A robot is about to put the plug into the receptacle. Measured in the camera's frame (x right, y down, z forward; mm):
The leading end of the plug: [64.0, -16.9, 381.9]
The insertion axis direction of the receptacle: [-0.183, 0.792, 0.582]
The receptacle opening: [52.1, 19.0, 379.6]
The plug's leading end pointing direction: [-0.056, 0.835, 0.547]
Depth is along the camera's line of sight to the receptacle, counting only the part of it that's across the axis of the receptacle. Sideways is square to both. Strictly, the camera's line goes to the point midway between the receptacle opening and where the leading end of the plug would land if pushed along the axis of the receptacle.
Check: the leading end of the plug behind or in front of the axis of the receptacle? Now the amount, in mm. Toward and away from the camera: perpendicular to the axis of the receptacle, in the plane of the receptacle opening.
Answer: 24.0 mm behind
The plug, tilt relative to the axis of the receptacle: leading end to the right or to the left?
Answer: right
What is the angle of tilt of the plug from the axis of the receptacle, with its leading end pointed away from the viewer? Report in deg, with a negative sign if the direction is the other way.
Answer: -1
